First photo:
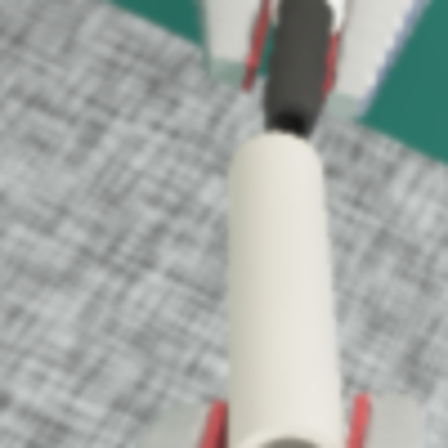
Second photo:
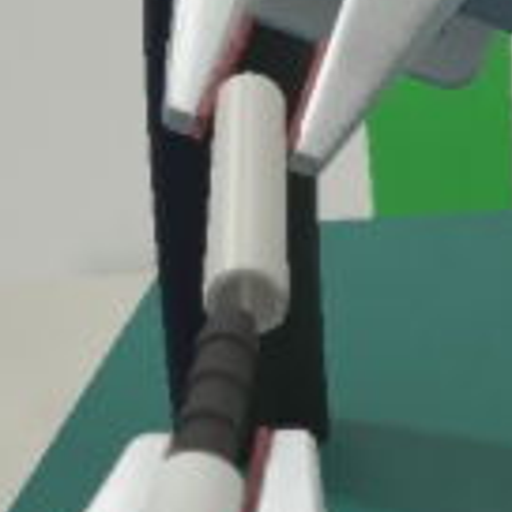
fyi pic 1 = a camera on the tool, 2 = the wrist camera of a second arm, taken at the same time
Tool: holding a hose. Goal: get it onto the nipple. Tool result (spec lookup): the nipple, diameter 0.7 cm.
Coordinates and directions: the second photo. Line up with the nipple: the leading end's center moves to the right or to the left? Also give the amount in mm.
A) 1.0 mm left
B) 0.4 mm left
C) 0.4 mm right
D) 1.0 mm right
A
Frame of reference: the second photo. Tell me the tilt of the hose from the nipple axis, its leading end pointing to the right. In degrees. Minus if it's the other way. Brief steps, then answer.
Leading end at (245, 303)
50 mm back along its center line: (250, 109)
If it were straight, that would be at (282, 119)
The difference has a component of 34.0 px to the left
At about 7.11 px/mm, that's 34.0 / 7.11 = 4.8 mm
Its back end leans asin(4.8 / 50) = 6° that way, so its leading end points to the right
So: 6
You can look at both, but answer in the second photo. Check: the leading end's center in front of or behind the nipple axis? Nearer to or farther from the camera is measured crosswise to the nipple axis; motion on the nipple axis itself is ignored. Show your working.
The second photo: leading end at (245, 303), nipple at (232, 325)
The first photo: leading end at (276, 172), nipple at (289, 124)
Let g be the gap along the axis, d the offset away from the second photo's camera, and s the offset to the right in the second photo
s ≈ 1.0 mm
In the second photo it looks 2.9 mm out along the axis: 0.56 g - 0.83 d = 2.9
In the first photo it looks 5.3 mm out along the axis: 0.48 g + 0.86 d + 0.19 s = 5.3
Solving: g = 7.7 mm, d = 1.7 mm
So: behind
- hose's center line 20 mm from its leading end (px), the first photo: (280, 272)
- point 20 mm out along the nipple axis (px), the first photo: (275, 218)
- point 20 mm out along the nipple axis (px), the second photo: (251, 237)
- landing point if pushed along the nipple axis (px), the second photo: (238, 339)
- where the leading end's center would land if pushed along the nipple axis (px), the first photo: (281, 137)
